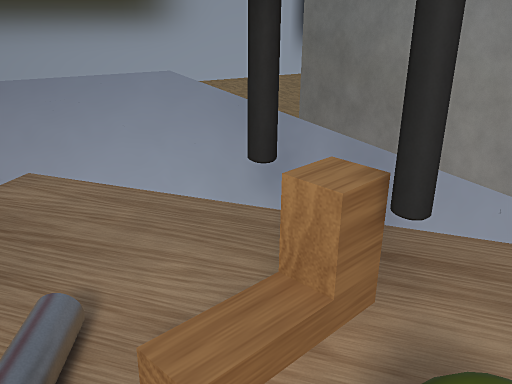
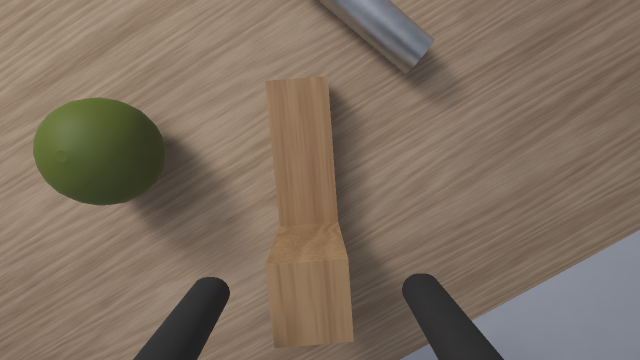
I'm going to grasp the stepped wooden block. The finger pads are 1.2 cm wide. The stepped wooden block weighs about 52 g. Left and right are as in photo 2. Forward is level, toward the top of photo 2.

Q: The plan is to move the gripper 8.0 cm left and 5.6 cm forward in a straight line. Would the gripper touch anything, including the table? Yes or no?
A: Yes
